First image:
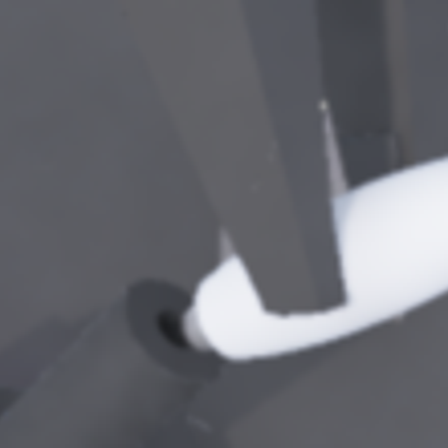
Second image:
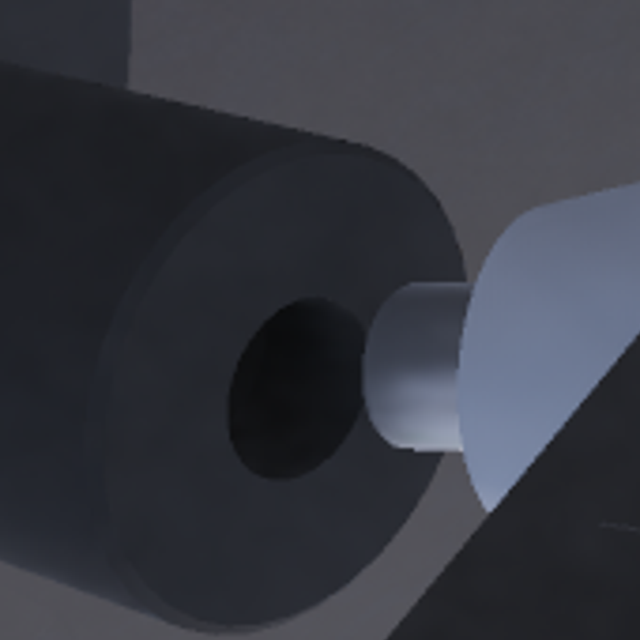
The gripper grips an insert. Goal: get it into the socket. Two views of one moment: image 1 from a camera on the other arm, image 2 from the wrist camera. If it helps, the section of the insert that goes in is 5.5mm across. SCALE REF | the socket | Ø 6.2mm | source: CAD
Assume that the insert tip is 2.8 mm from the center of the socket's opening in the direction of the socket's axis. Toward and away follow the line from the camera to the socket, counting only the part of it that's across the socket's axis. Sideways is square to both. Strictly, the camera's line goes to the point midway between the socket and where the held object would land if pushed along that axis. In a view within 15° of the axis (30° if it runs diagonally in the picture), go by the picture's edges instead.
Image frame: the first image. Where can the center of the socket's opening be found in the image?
(176, 329)

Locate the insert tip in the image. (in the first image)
(198, 330)

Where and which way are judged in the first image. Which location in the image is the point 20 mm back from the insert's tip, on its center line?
(316, 278)

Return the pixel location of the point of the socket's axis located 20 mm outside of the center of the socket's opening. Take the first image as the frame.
(268, 239)

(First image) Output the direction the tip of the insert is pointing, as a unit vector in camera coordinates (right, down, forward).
[-0.74, 0.24, 0.62]

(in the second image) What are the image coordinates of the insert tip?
(406, 364)

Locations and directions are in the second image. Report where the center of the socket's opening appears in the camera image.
(300, 388)

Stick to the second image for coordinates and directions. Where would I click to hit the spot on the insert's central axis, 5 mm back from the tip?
(539, 368)

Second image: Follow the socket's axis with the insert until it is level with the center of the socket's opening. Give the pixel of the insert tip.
(345, 347)

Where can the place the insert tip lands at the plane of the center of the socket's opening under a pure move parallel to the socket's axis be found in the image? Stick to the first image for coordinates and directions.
(186, 342)

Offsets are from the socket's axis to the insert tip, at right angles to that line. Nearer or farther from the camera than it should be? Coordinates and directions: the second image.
farther

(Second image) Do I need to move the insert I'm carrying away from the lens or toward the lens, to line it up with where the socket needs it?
I need to move it toward the lens.

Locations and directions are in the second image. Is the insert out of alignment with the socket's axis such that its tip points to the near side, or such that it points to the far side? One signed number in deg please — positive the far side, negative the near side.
-10

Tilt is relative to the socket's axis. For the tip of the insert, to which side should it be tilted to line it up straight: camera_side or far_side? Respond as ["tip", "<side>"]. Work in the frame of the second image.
["tip", "far_side"]

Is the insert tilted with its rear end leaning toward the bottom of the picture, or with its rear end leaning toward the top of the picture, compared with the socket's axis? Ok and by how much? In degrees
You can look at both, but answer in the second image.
up, 12°

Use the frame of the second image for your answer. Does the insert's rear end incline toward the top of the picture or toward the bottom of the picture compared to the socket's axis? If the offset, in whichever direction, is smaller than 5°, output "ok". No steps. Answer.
up
